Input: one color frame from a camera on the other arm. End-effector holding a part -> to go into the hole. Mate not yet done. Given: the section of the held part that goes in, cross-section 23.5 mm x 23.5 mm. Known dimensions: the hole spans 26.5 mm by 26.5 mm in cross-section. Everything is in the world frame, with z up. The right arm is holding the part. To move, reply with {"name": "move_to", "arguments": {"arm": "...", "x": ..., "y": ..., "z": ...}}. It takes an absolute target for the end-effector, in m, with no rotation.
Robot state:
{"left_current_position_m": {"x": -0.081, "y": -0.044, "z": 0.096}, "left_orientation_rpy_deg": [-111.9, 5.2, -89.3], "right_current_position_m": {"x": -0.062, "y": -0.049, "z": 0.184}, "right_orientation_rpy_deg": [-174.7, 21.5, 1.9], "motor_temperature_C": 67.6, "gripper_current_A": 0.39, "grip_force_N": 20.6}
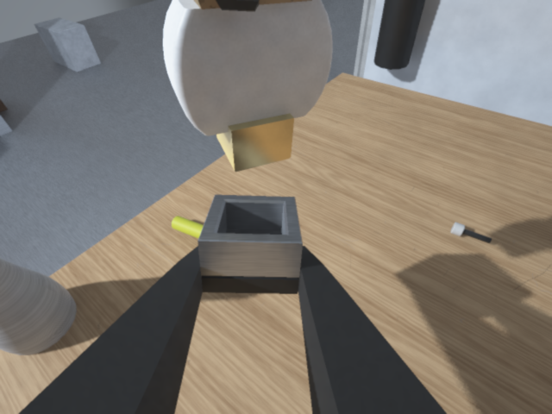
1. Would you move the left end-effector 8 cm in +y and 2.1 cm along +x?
{"name": "move_to", "arguments": {"arm": "left", "x": -0.060, "y": 0.036, "z": 0.096}}
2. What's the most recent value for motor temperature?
67.6 C
